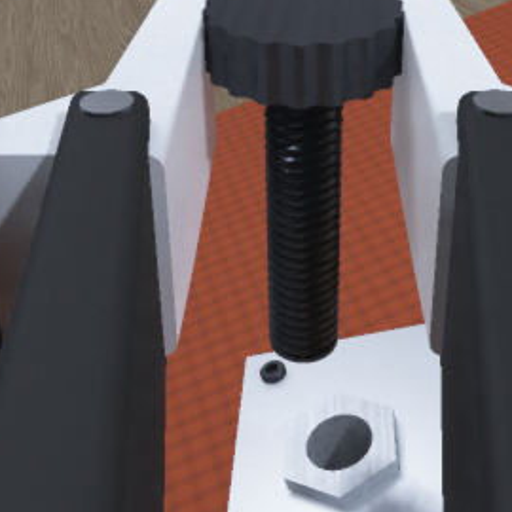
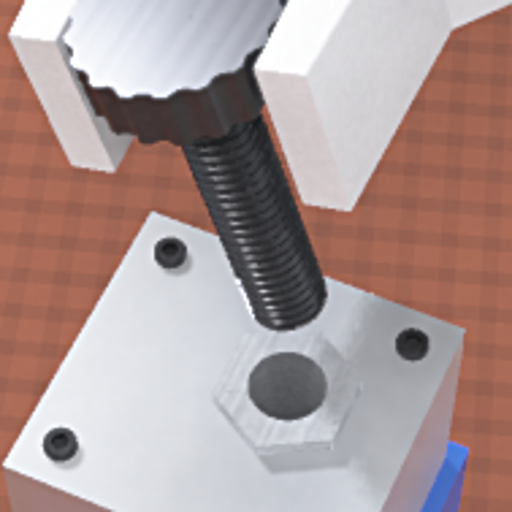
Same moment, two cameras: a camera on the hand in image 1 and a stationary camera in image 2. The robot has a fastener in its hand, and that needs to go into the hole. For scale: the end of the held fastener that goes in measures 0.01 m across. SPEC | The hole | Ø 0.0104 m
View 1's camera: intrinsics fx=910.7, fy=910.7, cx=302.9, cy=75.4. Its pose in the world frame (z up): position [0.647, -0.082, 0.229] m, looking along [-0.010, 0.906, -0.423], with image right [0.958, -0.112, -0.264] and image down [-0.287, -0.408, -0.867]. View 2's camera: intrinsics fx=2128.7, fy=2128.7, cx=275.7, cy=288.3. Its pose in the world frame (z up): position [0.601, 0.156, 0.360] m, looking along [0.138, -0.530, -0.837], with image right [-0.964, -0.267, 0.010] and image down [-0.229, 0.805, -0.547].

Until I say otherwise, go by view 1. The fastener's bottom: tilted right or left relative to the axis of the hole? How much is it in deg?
left, 15°
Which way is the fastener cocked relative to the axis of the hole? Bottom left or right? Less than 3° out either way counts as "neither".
left
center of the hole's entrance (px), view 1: (339, 441)
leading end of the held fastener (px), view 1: (303, 340)
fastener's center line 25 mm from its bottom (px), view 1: (303, 190)
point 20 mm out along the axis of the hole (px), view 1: (304, 343)
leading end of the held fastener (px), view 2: (289, 300)
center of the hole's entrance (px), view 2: (287, 385)
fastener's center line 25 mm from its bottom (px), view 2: (237, 169)
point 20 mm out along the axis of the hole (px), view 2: (289, 302)
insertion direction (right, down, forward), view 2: [-0.01, 0.55, 0.84]
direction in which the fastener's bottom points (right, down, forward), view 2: [0.24, 0.60, 0.76]
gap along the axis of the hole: 20 mm
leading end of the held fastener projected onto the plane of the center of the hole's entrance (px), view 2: (287, 386)
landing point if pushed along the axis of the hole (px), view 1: (339, 441)
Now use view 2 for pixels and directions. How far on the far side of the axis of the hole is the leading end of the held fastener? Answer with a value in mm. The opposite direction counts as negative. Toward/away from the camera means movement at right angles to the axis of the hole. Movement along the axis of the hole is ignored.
0
